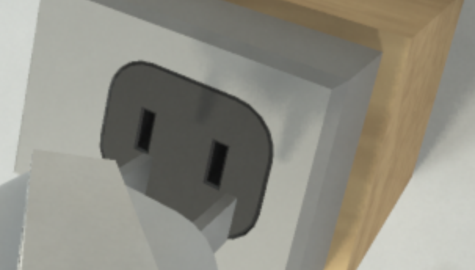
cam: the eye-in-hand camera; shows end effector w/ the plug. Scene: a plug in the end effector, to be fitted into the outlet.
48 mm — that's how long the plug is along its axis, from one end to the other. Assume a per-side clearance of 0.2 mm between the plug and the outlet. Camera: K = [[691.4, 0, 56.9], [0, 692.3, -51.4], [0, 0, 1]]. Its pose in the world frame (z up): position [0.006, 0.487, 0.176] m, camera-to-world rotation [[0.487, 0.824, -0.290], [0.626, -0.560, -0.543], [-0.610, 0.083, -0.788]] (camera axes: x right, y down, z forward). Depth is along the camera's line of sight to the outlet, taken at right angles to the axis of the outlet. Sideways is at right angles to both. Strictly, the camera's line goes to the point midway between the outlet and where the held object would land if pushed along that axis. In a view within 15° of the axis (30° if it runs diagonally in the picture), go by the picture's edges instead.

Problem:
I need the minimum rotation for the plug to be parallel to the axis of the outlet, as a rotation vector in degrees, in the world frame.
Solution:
[2, 0, 0]
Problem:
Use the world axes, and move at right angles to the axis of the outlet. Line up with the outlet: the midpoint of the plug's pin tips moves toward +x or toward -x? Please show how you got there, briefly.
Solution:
Move toward the bottom of the picture ≈ -5.8 mm, along [1.00, 0.10, 0.00]
Move further from the camera ≈ 4.3 mm, along [0.10, -1.00, 0.00]
x: -5.8 × 1.0 + 4.3 × 0.1 = -5.4 mm
Final answer: -x
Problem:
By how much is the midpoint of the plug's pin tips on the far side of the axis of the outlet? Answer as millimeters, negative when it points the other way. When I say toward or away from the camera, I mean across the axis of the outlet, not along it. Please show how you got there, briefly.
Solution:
Tip at [185, 194], outlet at [179, 147]
Gap along the axis ≈ 11.7 mm
Pushed straight in, it lands at [220, 166]
Its miss has a component of 23.0 px nearer to the camera
Scale that way ≈ 5.42 px/mm
Offset = 23.0 / 5.42 = 4.2 mm
Final answer: -4.2
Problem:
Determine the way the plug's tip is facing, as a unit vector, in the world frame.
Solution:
[0.00, -0.03, -1.00]
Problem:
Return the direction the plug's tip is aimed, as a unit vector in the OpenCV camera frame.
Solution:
[0.59, -0.06, 0.80]
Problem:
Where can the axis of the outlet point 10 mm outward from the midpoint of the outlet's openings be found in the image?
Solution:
[146, 168]
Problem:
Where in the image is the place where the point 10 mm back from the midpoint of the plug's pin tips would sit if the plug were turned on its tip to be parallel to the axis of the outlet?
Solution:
[148, 222]
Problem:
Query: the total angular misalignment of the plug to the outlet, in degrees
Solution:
2
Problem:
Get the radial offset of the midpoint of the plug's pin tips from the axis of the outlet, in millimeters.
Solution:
7.2
